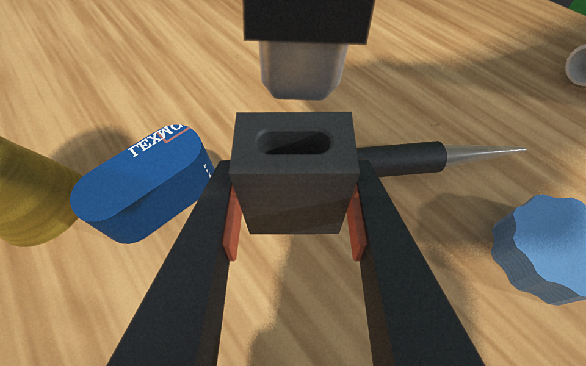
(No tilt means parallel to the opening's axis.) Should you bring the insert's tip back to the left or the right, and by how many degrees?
The right, 3°
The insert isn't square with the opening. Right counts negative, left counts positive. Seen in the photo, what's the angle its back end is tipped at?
-3°
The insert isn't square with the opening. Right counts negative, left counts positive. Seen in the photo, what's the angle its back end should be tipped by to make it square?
3°
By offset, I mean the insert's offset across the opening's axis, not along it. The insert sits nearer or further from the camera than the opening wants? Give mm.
Further, 2.3 mm.
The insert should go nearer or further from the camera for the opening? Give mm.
Nearer, 2.3 mm.
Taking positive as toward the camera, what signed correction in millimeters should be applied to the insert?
+2.3 mm
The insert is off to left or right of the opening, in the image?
Right
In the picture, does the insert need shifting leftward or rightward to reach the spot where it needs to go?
It needs shifting leftward.
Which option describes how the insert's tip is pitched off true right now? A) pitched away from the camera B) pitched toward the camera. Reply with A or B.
A
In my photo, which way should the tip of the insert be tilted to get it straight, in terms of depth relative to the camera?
Toward the camera
